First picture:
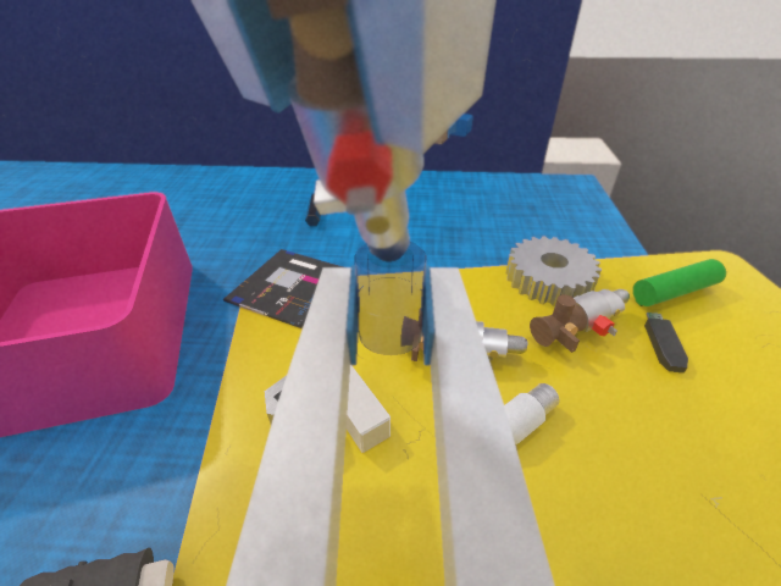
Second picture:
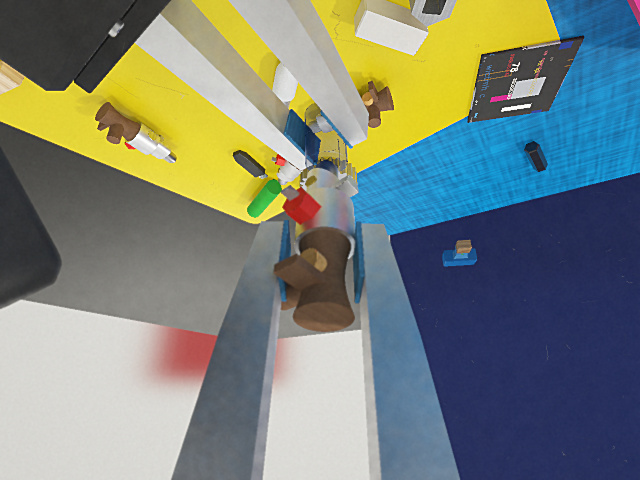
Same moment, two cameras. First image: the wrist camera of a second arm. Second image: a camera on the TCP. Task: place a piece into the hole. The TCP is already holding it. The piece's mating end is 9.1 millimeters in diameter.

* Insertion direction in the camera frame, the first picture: [0.00, 0.80, 0.59]
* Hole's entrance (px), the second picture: (326, 164)
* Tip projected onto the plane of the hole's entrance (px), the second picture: (326, 164)
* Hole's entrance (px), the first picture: (390, 255)
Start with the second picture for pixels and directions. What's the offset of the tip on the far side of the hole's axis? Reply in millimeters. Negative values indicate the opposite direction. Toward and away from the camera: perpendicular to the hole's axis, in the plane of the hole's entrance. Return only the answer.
0.0
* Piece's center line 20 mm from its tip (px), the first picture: (373, 178)
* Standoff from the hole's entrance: 1.2 mm
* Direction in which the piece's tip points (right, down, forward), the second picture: [0.02, -0.76, 0.65]
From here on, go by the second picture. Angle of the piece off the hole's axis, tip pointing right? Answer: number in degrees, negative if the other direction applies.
+2
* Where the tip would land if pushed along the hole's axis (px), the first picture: (390, 255)
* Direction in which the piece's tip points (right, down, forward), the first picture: [0.16, 0.59, 0.79]
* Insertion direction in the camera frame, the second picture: [-0.03, -0.93, 0.37]
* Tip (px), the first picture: (390, 250)
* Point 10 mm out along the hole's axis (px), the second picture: (327, 187)
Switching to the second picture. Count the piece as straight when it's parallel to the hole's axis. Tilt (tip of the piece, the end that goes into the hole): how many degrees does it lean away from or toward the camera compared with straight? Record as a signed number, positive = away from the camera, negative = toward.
19°
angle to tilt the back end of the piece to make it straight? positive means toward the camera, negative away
-19°
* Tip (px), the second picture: (326, 167)
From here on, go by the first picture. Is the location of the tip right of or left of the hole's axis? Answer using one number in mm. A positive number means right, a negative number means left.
+0.1
